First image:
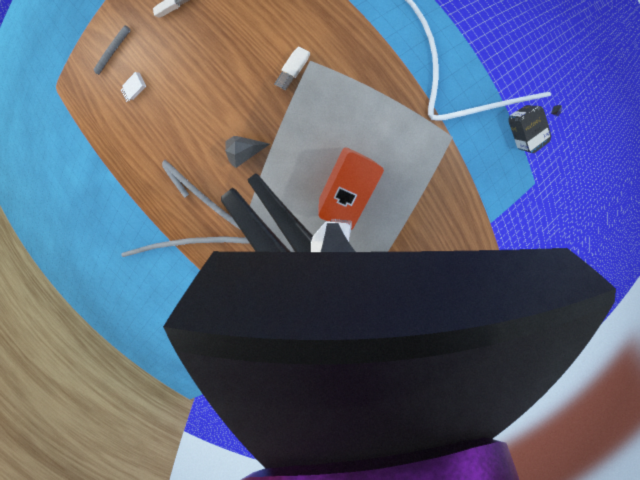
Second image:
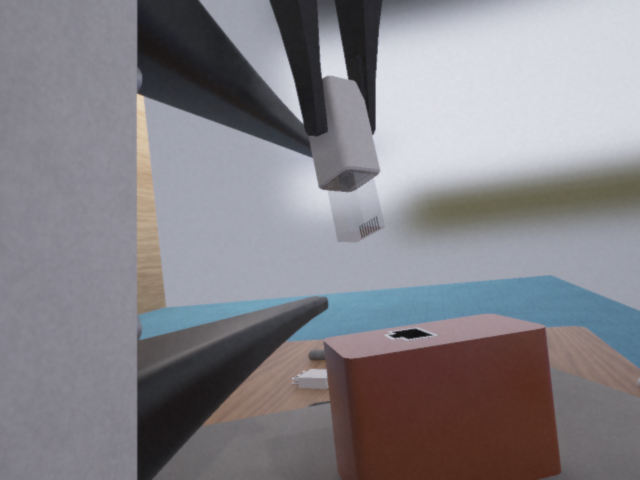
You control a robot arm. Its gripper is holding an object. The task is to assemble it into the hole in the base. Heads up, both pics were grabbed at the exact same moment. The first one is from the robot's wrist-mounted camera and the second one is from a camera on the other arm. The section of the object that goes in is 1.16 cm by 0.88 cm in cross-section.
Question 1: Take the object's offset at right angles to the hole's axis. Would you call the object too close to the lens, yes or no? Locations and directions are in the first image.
No

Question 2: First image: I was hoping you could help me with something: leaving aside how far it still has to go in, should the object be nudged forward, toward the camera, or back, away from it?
forward

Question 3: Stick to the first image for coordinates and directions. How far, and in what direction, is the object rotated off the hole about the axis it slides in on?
24 degrees counterclockwise

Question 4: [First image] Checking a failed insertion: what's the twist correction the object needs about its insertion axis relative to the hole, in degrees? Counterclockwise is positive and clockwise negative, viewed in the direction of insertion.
-24°

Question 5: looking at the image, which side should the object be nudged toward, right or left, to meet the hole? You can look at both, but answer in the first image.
right

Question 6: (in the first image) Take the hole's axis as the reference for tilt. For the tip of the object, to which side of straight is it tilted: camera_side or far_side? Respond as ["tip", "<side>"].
["tip", "far_side"]

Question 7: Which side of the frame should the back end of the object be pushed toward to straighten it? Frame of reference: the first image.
Right
